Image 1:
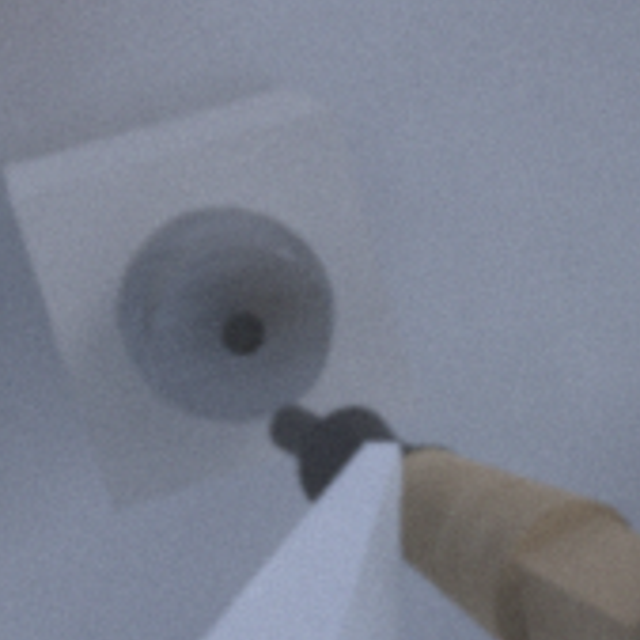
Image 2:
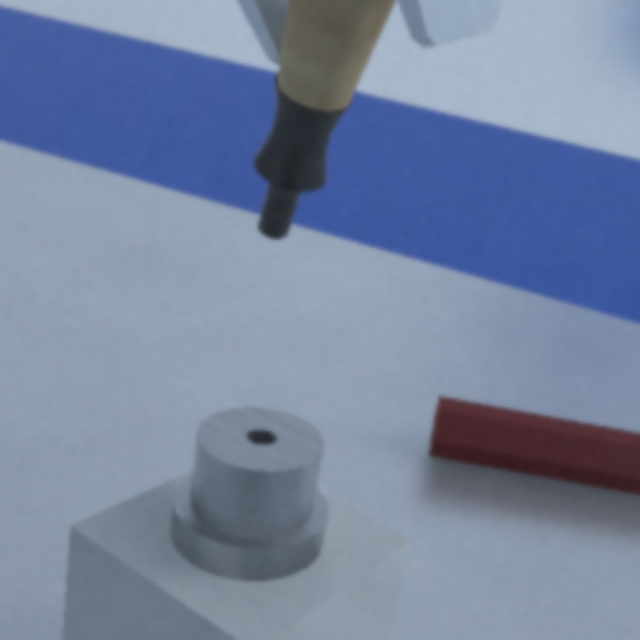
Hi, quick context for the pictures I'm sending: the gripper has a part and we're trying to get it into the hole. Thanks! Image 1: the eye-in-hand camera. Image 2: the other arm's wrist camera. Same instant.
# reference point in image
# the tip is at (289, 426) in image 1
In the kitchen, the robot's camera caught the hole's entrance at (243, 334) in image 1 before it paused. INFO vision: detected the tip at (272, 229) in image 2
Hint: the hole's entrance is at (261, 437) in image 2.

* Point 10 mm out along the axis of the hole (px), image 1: (259, 354)
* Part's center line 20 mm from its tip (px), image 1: (431, 507)
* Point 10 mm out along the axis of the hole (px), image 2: (271, 365)
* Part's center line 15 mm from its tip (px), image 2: (305, 120)
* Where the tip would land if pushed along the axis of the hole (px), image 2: (244, 440)
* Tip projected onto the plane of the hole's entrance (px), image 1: (242, 361)
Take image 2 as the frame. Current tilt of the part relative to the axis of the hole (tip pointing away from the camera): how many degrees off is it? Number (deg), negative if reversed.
20
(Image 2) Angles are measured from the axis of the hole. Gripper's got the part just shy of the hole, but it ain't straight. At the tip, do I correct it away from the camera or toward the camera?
Toward
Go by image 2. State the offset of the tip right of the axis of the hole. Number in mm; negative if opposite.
-2
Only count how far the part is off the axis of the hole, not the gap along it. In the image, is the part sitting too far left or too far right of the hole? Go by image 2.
Left
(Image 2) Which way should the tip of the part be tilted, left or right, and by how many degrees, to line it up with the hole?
Right, 7 degrees
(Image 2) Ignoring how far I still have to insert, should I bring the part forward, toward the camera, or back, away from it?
I should bring it back.
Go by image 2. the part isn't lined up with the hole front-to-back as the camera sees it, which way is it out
forward, toward the camera
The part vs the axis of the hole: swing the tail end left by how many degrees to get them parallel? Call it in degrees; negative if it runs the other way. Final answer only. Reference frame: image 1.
20
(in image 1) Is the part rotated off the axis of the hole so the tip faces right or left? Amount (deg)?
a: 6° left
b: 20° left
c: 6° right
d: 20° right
b
